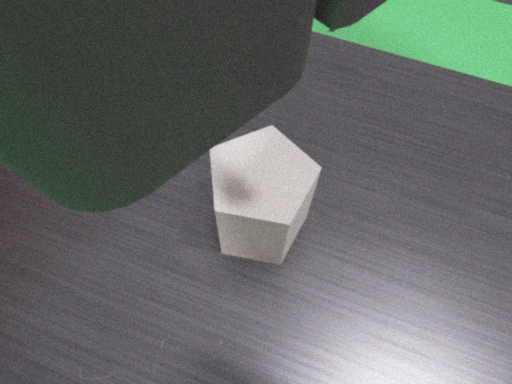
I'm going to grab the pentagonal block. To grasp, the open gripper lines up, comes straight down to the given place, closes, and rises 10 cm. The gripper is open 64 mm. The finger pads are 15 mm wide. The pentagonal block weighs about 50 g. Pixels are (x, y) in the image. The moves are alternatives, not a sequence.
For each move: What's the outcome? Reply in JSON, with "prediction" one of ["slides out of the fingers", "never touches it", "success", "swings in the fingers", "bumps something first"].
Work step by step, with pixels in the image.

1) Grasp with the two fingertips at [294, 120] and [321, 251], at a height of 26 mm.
Way in: clear.
The fingers overlap it by 19 mm from their tips.
They meet a corner or a slope.
That's too steep for friction to hold.
Answer: {"prediction": "slides out of the fingers"}

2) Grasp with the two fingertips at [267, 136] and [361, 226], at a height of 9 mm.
Way in: clear.
Between the pads: nothing. They close 4 mm to the side of it.
Answer: {"prediction": "never touches it"}

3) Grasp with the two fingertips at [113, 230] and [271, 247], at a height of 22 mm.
Way in: a finger hits the pentagonal block at [275, 222].
Answer: {"prediction": "bumps something first"}
